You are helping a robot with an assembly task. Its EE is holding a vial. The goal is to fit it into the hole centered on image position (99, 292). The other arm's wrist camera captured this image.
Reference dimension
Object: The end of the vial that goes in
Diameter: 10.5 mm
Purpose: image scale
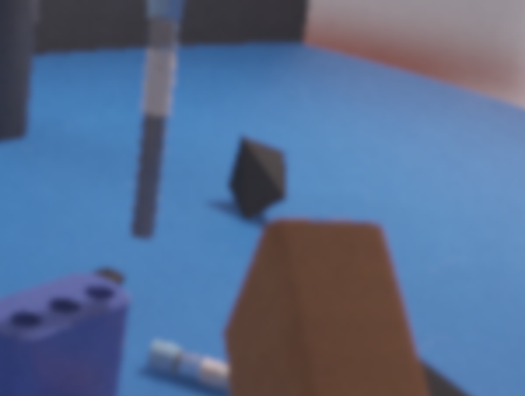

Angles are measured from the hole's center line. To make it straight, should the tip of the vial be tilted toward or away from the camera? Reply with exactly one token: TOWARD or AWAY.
AWAY

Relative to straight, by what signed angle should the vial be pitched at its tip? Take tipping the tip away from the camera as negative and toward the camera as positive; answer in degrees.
-8°

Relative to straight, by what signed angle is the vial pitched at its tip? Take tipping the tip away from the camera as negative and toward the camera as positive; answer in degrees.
+8°

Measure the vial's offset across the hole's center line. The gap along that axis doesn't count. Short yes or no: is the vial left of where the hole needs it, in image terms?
No
